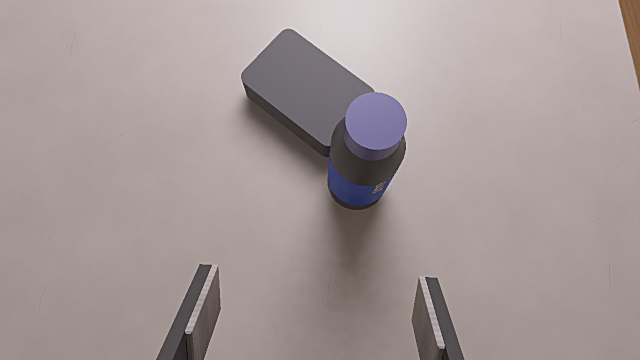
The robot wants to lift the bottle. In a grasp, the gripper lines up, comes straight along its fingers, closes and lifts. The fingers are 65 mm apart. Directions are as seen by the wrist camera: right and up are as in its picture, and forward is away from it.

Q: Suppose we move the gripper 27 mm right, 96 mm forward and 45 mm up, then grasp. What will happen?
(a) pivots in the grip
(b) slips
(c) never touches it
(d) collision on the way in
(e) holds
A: e

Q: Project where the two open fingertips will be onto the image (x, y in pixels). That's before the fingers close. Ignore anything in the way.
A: (308, 163) and (428, 169)

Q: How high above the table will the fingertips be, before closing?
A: 63 mm

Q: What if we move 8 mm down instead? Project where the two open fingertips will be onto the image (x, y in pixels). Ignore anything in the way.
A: (220, 310) and (414, 321)

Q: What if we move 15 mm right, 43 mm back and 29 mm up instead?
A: (242, 206) and (513, 222)

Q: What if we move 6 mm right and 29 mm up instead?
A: (236, 198) and (431, 209)

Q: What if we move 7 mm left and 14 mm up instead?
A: (199, 244) and (394, 255)
